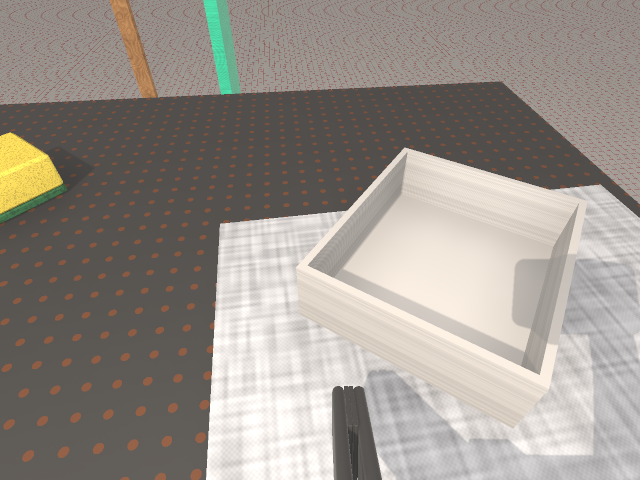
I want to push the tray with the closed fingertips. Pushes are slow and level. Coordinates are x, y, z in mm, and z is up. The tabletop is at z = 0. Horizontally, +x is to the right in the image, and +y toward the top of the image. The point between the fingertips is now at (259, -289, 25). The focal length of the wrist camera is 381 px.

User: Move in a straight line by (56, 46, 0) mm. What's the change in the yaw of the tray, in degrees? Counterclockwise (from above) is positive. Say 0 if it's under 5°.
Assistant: 11

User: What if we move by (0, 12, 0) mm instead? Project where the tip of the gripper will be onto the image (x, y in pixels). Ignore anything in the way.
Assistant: (346, 381)

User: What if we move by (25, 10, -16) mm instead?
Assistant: (401, 401)
